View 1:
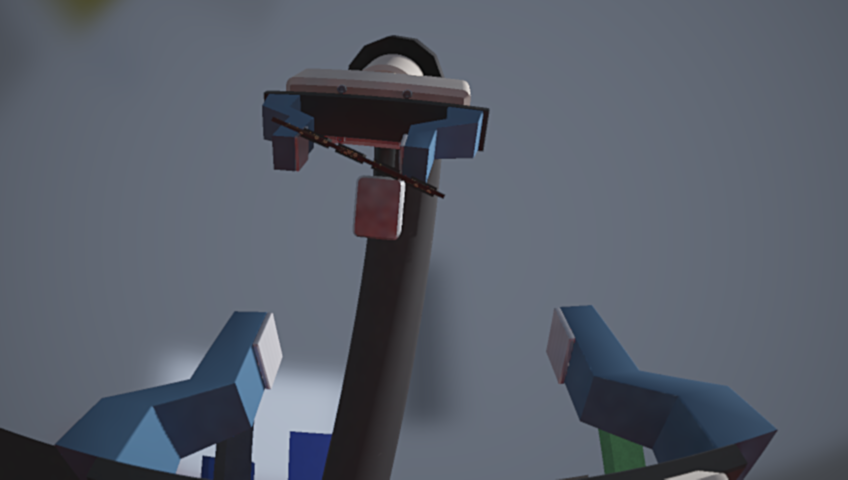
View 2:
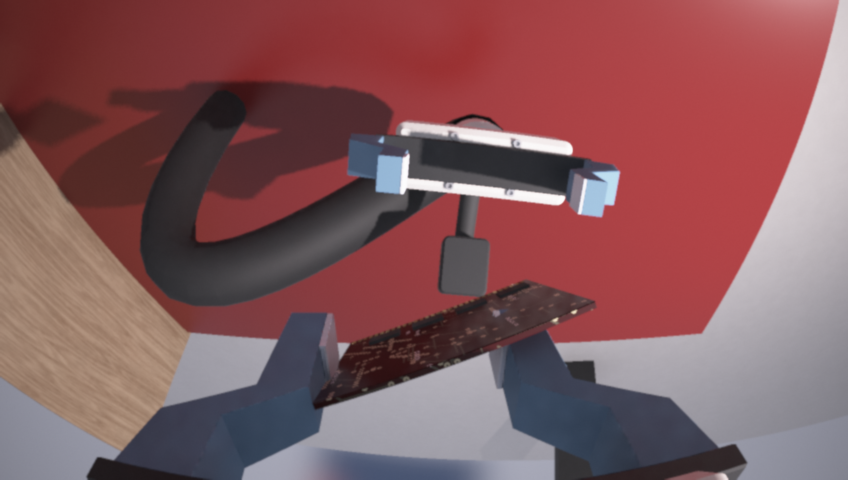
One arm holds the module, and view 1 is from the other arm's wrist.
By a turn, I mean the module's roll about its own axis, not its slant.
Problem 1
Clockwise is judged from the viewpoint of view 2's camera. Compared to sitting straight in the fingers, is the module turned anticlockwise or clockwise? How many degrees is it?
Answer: 19 degrees anticlockwise
